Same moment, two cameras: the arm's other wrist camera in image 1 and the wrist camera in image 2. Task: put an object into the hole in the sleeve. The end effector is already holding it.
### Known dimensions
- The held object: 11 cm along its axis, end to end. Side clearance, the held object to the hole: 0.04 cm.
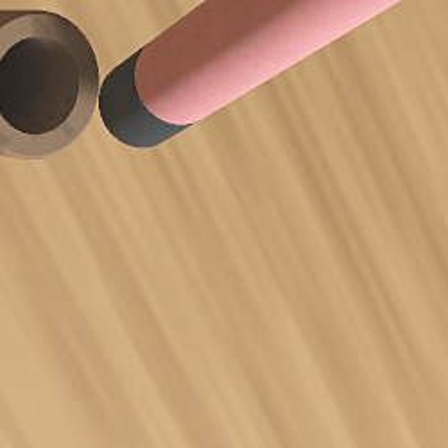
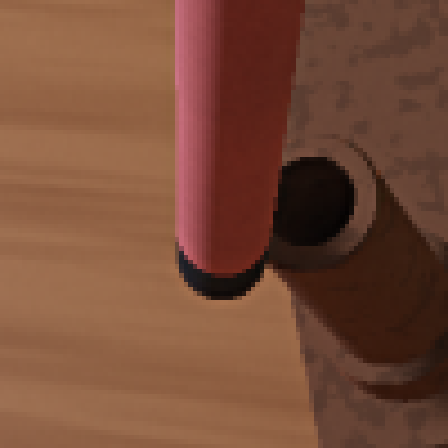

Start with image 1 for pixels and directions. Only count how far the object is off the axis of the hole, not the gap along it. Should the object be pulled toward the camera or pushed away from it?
pulled
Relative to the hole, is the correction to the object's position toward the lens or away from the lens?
Toward the lens
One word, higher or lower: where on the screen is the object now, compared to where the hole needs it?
lower
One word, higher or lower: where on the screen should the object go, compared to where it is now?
higher
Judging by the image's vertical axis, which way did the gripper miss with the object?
Down
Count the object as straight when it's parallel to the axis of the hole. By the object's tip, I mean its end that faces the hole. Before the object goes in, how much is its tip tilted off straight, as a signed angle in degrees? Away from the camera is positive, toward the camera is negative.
+11°
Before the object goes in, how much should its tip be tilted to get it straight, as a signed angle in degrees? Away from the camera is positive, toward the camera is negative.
-11°
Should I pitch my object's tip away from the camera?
No.
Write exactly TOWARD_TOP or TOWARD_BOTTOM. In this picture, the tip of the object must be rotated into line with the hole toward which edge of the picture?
TOWARD_TOP
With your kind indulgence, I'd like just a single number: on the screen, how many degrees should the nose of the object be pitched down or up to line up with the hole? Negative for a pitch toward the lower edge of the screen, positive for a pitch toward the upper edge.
+15°
